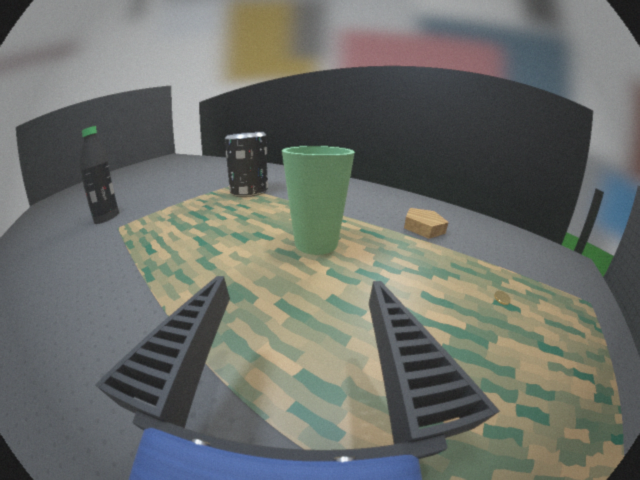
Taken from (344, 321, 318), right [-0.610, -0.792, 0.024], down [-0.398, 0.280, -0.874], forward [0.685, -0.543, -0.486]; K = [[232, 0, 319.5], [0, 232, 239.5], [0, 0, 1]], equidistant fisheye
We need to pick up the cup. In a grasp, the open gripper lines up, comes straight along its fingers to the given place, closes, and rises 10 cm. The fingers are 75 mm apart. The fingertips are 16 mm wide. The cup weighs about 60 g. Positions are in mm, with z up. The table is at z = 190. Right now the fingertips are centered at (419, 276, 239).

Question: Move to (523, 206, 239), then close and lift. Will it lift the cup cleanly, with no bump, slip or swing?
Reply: No.

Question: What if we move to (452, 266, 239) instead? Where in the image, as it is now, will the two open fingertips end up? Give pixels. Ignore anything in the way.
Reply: (225, 254) and (341, 257)

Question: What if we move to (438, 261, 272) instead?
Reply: (231, 212) and (371, 214)
